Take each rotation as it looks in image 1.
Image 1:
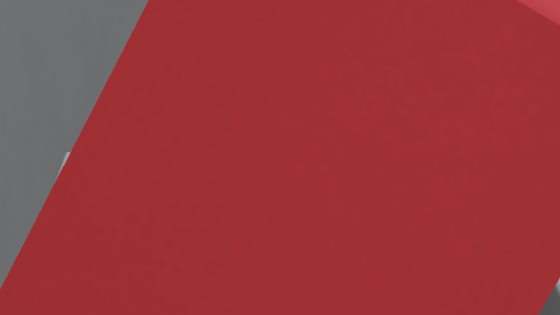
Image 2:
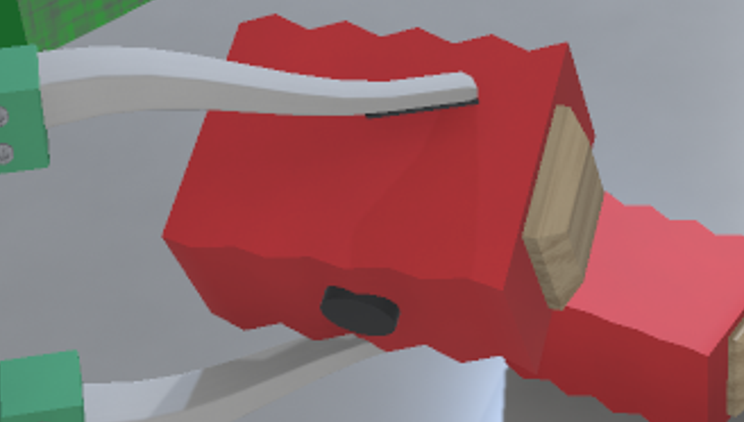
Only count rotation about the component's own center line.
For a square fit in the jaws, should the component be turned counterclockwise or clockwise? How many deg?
counterclockwise, 32°
